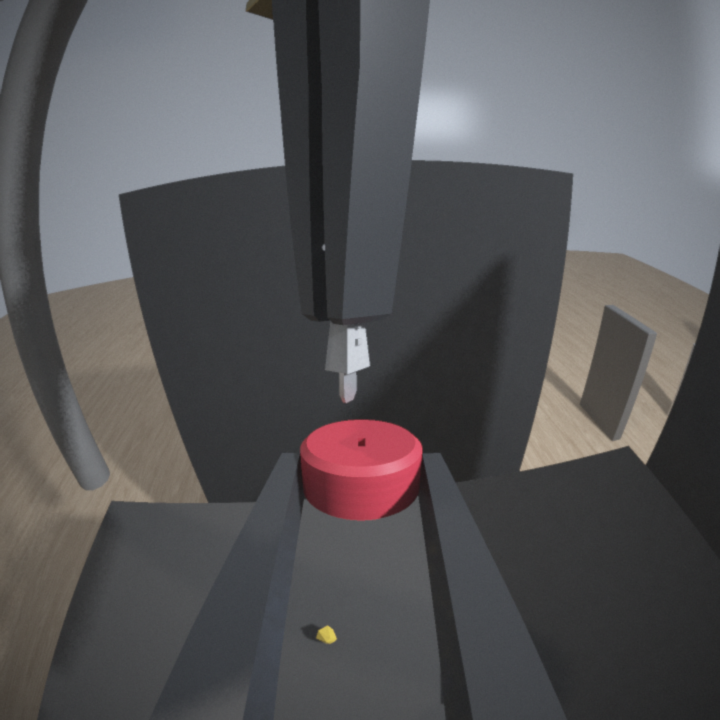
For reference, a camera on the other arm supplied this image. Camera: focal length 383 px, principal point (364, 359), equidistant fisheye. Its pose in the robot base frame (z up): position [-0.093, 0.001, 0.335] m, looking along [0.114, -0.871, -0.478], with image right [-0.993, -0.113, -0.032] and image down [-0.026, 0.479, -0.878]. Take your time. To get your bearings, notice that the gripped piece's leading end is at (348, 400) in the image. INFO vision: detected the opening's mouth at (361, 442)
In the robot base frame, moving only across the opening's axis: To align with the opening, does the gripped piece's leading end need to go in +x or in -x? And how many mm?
-x, 3.1 mm

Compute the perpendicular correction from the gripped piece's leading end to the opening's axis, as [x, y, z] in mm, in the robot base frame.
[-3.1, -3.8, -1.1]

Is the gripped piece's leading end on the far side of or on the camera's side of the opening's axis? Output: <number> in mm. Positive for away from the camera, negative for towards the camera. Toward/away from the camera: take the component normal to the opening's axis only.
-3.5

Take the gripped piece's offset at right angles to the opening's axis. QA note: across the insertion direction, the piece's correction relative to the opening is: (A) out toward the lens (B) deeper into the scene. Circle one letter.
B

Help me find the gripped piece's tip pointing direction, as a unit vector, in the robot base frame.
[0.00, 0.27, -0.96]

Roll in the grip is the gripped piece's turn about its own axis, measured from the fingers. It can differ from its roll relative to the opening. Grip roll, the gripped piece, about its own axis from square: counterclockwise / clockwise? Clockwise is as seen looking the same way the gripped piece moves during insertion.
counterclockwise

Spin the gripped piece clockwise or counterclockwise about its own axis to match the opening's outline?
counterclockwise

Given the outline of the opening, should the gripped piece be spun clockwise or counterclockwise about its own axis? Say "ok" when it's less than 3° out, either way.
counterclockwise

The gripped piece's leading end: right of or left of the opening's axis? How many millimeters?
left, 3.7 mm

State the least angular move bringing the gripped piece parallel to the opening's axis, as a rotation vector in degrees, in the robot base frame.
[0, 0, 0]
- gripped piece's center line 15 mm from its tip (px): (347, 346)
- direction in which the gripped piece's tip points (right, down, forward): [0.00, 0.97, 0.22]
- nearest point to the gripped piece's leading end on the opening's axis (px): (361, 396)
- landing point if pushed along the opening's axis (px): (348, 447)
